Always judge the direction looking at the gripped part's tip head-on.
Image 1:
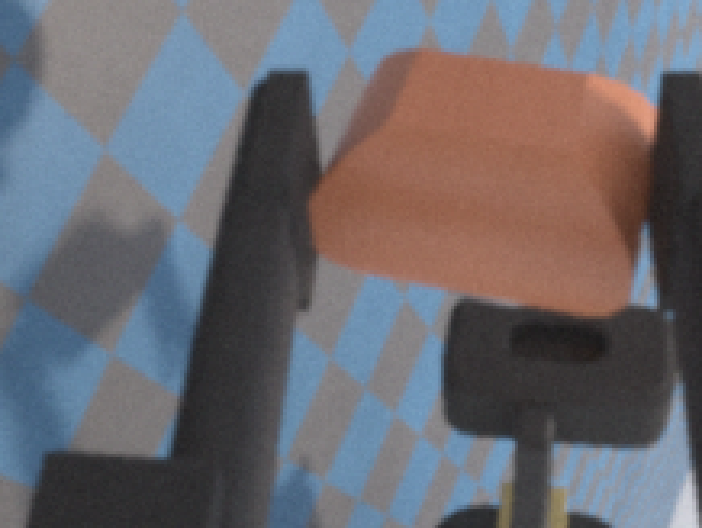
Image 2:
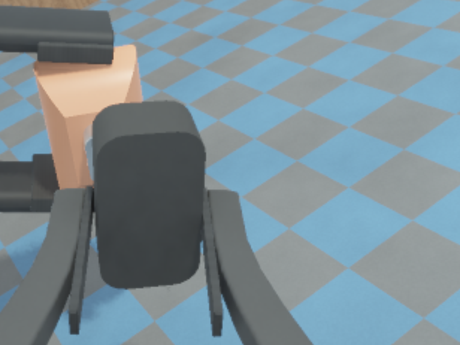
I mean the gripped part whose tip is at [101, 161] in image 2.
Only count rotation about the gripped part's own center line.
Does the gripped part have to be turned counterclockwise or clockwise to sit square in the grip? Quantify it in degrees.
13° clockwise

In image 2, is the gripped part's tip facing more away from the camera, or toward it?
Toward

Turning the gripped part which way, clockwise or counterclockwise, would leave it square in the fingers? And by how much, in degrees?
13° clockwise

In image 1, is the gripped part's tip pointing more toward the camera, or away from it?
Away
